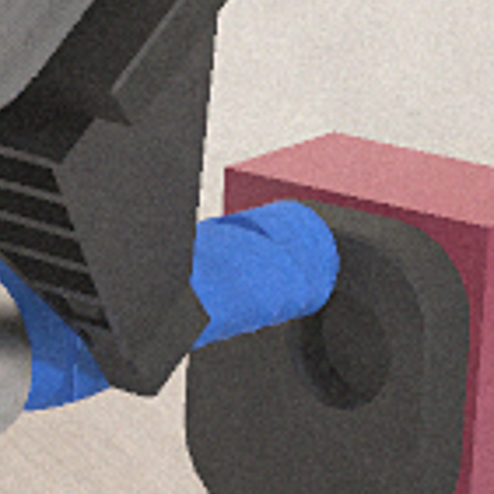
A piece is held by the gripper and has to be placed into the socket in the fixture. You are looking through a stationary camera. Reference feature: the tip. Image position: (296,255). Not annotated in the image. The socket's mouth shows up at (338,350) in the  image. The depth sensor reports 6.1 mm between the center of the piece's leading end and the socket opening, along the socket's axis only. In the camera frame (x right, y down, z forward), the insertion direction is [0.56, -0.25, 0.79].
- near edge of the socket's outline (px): (385,333)
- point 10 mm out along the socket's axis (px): (294,367)
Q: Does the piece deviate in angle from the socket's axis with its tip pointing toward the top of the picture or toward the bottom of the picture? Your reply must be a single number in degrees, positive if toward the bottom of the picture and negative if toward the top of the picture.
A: 3
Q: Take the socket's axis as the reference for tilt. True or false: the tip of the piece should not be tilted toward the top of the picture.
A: False
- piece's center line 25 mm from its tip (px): (166,292)
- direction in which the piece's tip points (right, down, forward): [0.64, -0.23, 0.74]
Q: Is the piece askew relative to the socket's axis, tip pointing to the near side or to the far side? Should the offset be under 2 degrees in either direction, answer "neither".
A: near side
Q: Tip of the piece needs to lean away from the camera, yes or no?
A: Yes
